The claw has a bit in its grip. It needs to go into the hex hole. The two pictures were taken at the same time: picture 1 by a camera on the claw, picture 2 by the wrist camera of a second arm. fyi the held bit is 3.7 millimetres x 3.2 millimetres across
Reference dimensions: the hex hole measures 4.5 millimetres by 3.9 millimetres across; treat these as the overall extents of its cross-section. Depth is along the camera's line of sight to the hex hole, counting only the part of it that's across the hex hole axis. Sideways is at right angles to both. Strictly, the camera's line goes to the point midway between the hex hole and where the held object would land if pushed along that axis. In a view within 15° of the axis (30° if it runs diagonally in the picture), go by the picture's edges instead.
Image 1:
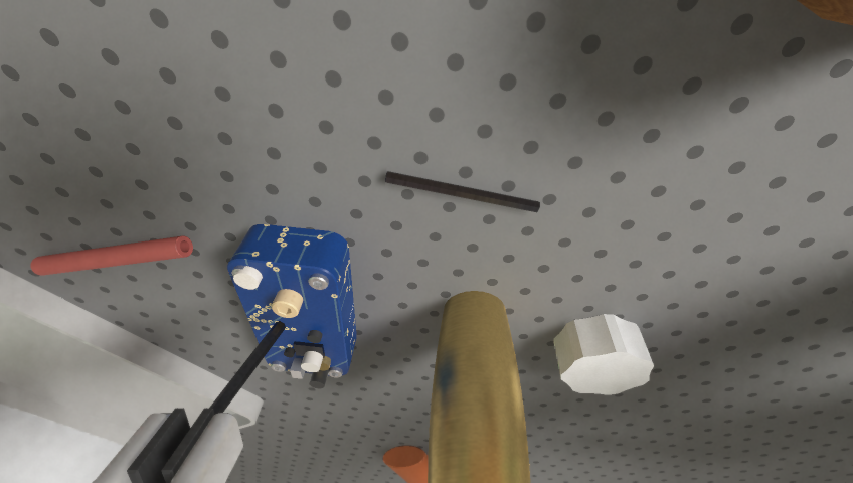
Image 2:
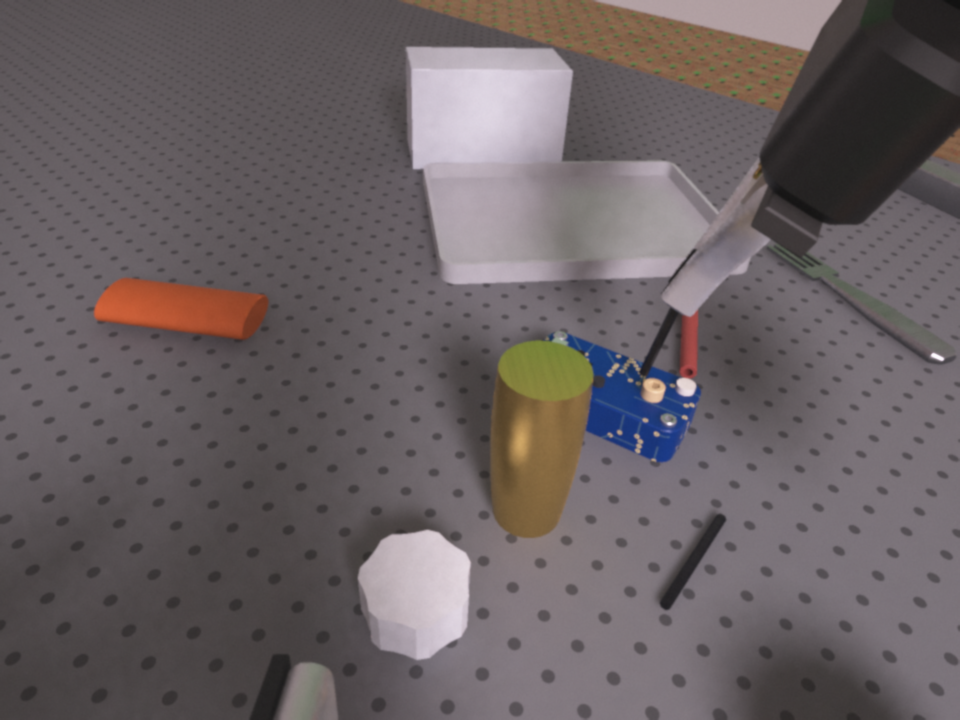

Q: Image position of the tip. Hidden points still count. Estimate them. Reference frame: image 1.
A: [281, 324]
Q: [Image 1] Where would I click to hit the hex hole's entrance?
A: [284, 310]
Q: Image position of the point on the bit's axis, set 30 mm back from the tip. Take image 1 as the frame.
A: [219, 406]
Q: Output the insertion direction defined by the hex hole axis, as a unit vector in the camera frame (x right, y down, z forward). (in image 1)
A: [0.07, -0.68, 0.73]
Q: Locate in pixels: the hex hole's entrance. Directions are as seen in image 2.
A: [654, 384]
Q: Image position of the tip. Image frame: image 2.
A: [642, 374]
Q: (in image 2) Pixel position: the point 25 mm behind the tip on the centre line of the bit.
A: [668, 321]
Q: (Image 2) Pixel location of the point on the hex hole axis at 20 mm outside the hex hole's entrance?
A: [665, 343]
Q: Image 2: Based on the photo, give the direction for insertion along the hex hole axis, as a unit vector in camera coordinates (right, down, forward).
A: [-0.05, 0.79, 0.62]
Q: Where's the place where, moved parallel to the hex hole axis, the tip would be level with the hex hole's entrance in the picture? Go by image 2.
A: [642, 377]
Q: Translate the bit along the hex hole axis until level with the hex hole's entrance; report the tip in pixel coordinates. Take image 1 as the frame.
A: [282, 320]
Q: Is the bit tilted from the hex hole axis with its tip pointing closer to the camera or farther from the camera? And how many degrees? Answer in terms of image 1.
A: farther, 4 degrees
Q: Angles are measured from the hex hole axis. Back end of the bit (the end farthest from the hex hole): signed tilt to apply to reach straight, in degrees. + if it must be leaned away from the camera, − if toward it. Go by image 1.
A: 4°
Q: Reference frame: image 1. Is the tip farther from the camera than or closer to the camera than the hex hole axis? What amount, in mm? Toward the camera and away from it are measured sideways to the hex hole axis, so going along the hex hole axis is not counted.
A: farther, 5.9 mm
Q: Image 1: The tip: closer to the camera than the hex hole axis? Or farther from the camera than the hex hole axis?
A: farther
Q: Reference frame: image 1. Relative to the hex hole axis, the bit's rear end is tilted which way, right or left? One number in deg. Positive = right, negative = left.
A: -12
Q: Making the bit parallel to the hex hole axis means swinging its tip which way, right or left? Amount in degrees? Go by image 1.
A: left, 12 degrees
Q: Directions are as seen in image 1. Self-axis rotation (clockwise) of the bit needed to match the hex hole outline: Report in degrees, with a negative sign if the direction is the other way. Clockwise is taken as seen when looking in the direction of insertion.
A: 6
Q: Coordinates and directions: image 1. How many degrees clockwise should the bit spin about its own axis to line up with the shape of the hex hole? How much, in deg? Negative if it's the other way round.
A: 6
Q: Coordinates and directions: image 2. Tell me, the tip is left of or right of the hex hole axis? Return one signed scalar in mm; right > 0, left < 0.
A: -5.3
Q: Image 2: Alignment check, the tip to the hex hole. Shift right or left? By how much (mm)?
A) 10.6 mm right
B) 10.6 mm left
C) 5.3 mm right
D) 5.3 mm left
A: C
